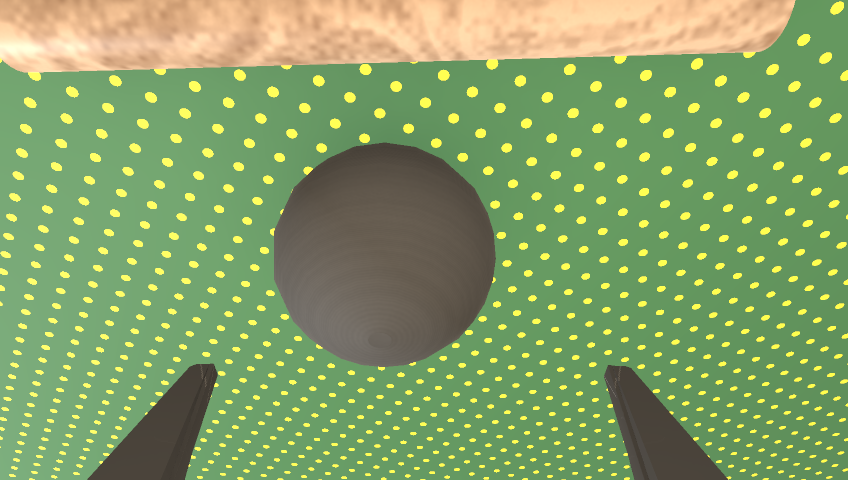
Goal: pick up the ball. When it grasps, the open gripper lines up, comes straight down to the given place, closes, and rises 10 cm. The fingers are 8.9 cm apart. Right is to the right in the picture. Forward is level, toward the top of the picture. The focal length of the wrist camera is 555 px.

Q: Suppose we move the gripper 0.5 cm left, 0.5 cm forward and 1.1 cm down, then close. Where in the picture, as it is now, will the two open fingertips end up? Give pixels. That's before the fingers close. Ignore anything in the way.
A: (203, 317) and (578, 319)

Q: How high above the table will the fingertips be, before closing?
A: 5.1 cm

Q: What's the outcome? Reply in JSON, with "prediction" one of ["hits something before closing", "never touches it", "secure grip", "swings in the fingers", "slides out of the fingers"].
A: {"prediction": "slides out of the fingers"}
